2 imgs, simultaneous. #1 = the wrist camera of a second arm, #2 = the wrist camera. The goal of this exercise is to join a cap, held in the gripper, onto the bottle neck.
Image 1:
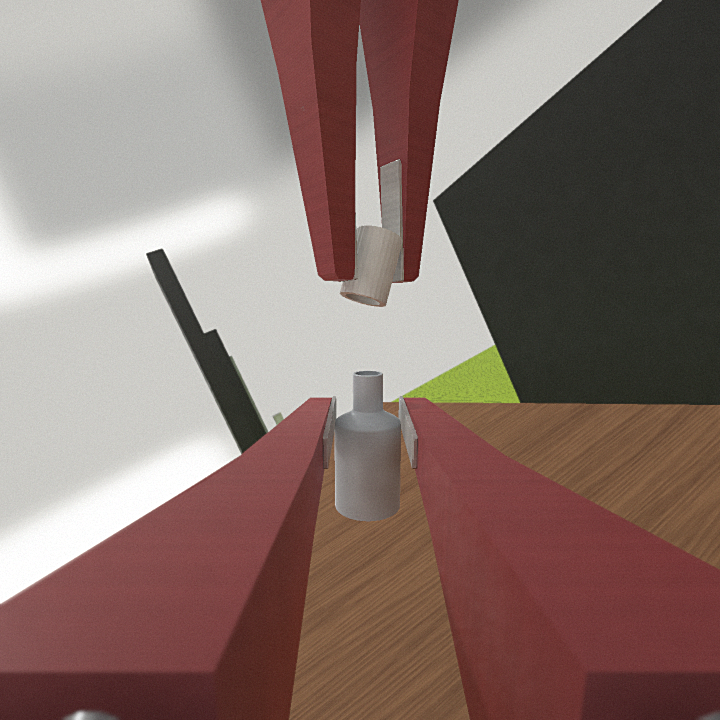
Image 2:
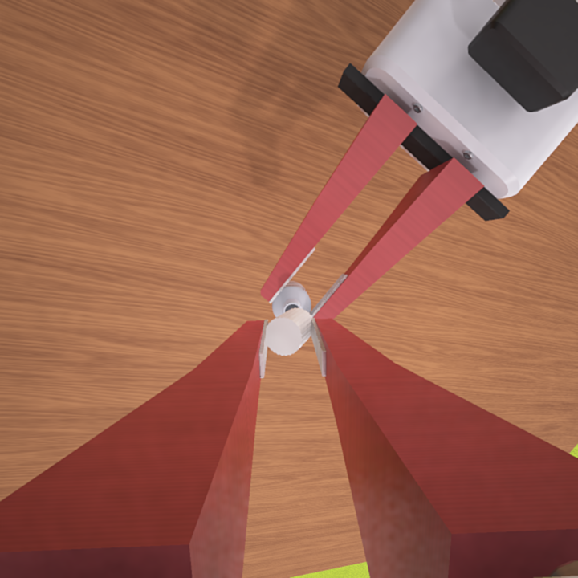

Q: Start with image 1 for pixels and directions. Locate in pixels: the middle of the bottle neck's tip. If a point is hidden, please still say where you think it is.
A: [367, 373]

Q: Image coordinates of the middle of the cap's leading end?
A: [362, 299]

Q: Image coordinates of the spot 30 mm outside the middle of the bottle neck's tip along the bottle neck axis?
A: [368, 280]

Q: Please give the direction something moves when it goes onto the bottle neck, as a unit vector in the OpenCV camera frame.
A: [0.00, 0.99, 0.15]

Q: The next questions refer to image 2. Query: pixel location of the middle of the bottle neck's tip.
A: [292, 311]

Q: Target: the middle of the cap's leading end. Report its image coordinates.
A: [297, 324]

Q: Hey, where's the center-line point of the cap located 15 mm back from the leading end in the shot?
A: [287, 332]

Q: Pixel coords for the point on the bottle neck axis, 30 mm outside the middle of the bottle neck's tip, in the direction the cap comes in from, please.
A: [294, 326]

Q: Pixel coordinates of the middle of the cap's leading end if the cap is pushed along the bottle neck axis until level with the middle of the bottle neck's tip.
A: [295, 313]

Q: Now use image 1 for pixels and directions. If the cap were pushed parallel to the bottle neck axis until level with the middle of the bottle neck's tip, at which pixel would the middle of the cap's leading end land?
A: [362, 373]

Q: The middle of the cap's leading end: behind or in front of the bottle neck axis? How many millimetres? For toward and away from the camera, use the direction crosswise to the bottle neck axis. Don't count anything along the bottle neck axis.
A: 0.3 mm in front

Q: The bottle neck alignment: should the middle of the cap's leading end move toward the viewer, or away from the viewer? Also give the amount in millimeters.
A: 0.3 mm away

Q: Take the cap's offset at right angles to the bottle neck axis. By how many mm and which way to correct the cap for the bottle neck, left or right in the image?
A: 1.7 mm right

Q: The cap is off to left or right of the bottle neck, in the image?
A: Left

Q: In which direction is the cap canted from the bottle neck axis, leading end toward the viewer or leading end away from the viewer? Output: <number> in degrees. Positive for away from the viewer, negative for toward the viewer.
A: -12

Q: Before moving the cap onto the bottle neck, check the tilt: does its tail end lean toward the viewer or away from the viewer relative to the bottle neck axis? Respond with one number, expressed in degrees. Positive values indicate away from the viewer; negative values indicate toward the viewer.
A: 12

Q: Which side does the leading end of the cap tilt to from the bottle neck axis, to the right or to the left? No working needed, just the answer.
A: left

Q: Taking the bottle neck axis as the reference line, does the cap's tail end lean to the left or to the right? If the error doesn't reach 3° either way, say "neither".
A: right
